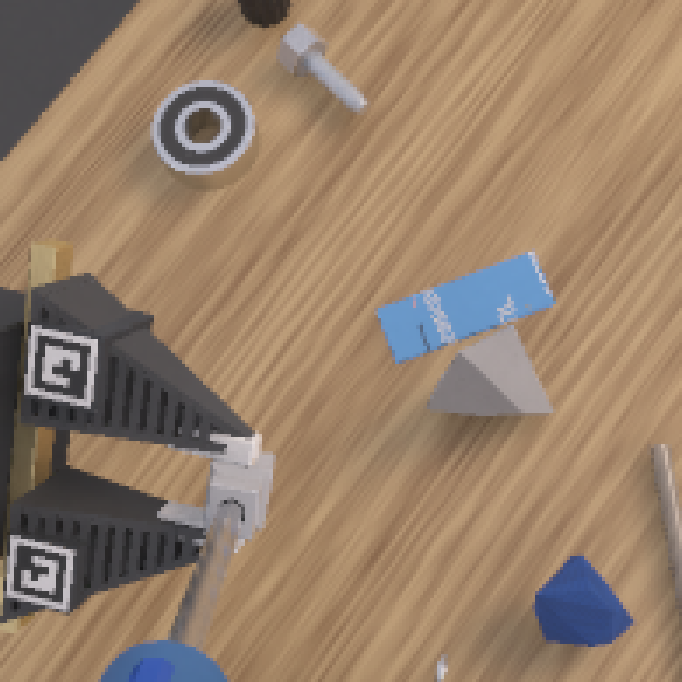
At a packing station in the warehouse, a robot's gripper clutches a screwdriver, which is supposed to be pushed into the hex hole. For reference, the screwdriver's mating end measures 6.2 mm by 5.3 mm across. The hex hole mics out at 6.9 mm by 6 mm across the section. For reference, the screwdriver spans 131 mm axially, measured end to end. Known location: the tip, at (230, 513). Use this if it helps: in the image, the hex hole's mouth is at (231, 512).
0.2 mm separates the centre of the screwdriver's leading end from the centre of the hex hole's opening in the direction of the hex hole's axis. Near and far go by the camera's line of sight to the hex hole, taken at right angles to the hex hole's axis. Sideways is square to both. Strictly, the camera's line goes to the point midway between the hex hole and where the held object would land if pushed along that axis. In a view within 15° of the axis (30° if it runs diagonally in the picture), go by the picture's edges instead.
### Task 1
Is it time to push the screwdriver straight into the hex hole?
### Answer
Yes. It's lined up and straight, so push it straight in.

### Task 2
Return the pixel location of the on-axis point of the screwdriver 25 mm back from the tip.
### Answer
(214, 559)

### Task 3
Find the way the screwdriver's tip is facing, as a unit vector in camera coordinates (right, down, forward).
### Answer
[-0.01, -0.28, 0.96]

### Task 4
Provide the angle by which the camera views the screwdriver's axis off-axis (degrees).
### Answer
22

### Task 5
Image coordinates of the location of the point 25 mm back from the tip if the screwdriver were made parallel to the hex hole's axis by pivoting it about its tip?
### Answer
(214, 559)

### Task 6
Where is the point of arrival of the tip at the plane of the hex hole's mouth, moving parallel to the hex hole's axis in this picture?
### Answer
(230, 513)

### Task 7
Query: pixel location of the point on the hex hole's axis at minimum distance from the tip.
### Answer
(231, 512)
